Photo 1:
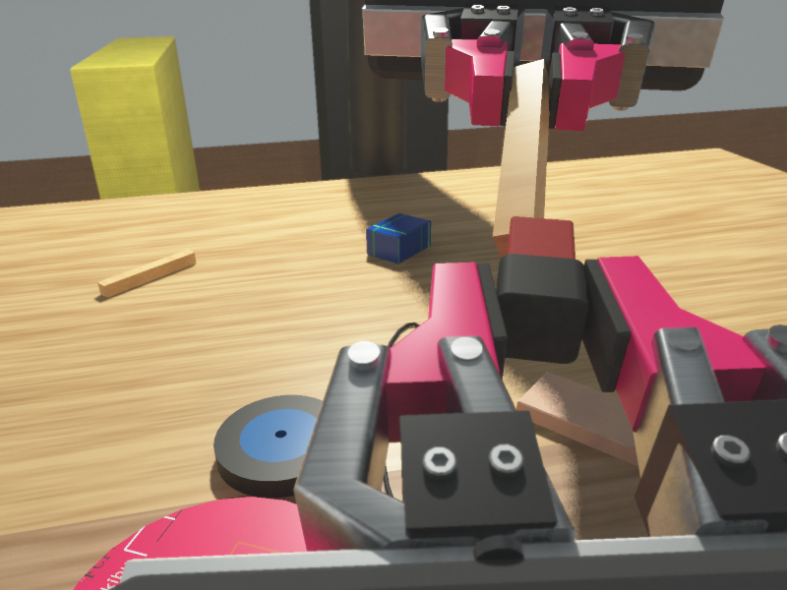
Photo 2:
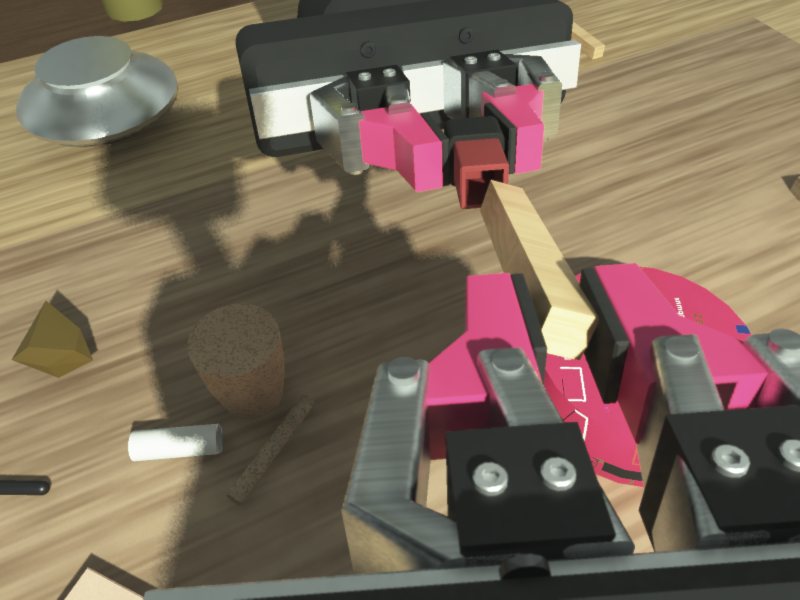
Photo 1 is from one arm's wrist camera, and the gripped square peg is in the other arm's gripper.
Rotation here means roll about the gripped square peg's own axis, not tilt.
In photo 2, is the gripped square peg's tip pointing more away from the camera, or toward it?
Away
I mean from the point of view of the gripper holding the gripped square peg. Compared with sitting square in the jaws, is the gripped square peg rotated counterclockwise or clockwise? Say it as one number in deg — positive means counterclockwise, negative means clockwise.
-19.3
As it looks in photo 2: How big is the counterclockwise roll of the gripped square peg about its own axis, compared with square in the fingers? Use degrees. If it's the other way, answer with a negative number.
-19.3
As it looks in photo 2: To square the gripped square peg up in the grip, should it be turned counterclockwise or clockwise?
Counterclockwise
